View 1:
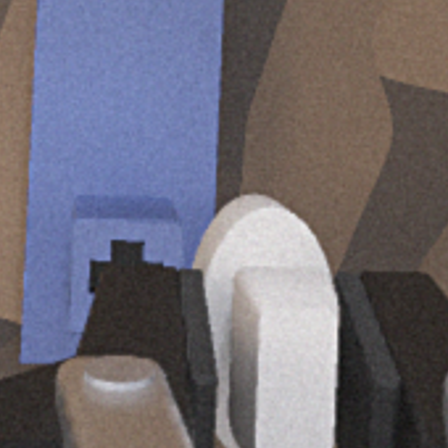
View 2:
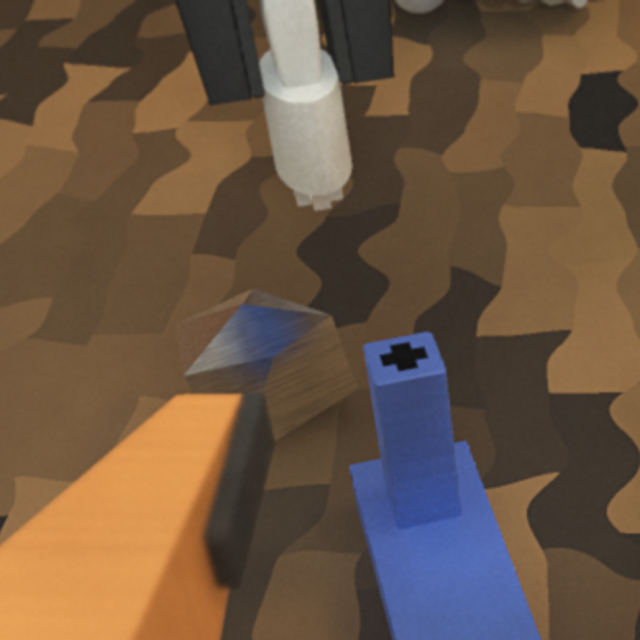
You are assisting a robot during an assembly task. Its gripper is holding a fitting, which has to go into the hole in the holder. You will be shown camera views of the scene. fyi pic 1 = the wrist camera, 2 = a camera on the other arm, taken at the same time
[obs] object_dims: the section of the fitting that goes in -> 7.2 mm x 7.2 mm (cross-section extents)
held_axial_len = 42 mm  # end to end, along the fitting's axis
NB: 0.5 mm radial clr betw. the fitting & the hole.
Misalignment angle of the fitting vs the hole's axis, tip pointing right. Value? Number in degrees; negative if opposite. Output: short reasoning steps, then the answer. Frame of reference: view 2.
Tip at (319, 198)
30 mm back along its center line: (287, 11)
If it were straight, that would be at (287, 11)
The difference has a component of 0.0 px left
At about 7.14 px/mm, that's 0.0 / 7.14 = 0.0 mm
Its back end leans asin(0.0 / 30) = 0° that way
So: 0
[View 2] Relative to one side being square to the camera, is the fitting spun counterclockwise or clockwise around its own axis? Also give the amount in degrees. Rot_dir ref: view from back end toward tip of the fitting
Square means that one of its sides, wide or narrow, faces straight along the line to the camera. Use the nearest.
counterclockwise, 4°
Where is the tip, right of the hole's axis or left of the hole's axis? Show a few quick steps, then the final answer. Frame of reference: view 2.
Tip at (319, 198), hole at (403, 356)
Gap along the axis ≈ 34.8 mm
Pushed straight in, it lands at (349, 374)
Its miss has a component of 56.2 px left
Scale that way ≈ 5.71 px/mm
Offset = 56.2 / 5.71 = 9.8 mm
So: left
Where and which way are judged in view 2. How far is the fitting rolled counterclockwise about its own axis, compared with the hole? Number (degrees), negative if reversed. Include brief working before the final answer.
Across its tip, its midline runs from (296, 202) to (342, 195)
Matched to the hole, that would run from (296, 202) to (342, 195)
So it's rolled about 0°
So: 0
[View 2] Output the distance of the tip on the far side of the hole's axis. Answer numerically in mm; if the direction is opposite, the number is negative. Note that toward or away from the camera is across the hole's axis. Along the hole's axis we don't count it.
-3.1
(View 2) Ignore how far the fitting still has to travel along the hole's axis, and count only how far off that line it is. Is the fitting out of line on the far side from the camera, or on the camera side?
On the camera side, 3.1 mm.
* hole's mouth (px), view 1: (126, 277)
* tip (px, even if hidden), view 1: (244, 301)
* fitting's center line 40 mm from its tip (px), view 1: (293, 377)
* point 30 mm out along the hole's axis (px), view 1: (132, 315)
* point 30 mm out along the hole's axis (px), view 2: (383, 208)
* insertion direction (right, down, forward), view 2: [0.02, 0.73, 0.68]
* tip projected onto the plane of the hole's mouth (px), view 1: (217, 260)
